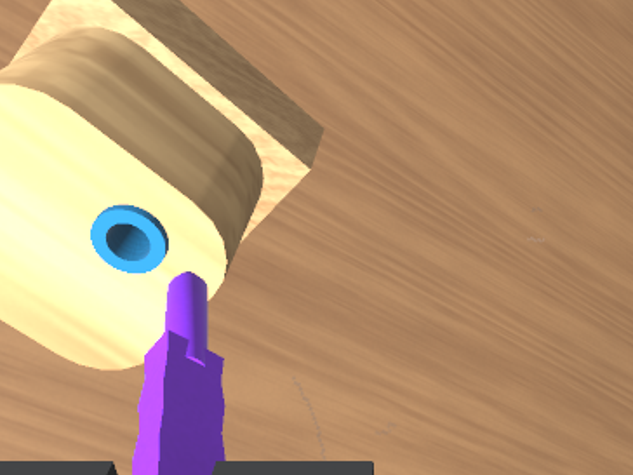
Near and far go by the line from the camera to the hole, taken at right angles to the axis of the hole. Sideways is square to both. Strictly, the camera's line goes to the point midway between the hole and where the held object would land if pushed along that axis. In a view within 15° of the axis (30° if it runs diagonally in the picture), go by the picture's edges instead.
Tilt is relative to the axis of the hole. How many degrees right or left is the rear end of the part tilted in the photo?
12° right.
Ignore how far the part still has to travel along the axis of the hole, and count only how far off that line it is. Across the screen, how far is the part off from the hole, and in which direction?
8.7 mm to the right
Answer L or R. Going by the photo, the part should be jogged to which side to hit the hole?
L
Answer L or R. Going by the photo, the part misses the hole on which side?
R
